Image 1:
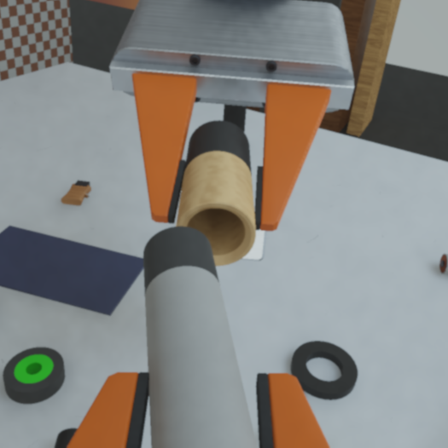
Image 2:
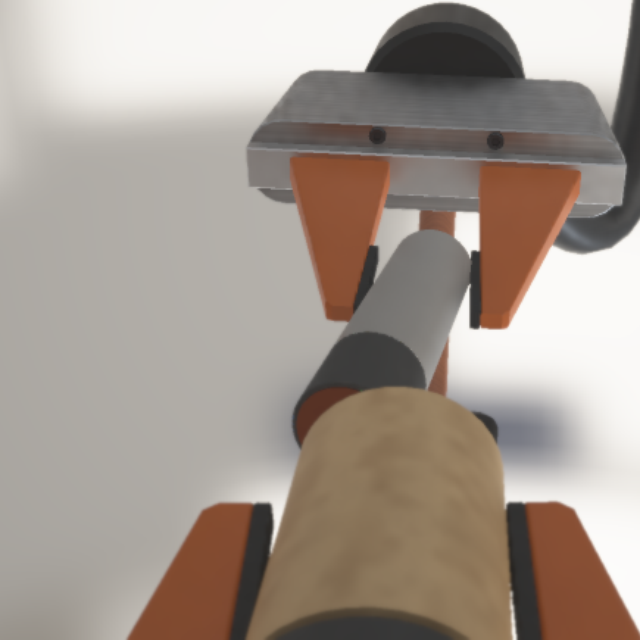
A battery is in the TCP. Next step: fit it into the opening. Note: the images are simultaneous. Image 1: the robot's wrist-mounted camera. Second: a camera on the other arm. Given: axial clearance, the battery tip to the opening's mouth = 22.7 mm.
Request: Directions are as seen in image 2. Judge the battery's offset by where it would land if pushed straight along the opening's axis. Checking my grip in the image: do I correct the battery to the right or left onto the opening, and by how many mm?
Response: Right, 8.4 mm
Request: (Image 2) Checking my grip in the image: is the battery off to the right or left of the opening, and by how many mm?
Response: Left, 8.4 mm
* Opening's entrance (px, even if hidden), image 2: (400, 472)
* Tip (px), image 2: (346, 433)
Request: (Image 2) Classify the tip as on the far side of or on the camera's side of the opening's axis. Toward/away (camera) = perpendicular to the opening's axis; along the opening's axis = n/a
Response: Far side
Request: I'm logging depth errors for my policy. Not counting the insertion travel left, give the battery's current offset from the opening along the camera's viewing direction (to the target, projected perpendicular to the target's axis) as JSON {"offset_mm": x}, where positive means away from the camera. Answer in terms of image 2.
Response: {"offset_mm": 12.3}
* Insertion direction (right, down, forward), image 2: [-0.04, 0.35, -0.93]
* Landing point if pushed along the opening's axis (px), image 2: (323, 538)
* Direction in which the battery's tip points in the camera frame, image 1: [-0.20, -0.52, 0.83]
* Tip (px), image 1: (177, 253)
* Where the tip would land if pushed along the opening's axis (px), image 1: (184, 206)
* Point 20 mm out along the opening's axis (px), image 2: (410, 385)
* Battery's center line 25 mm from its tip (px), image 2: (387, 354)
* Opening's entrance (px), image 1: (215, 236)
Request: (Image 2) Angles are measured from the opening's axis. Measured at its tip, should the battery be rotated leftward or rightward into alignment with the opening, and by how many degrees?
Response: Rightward, 10°
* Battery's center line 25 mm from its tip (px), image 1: (186, 321)
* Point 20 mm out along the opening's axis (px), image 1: (213, 278)
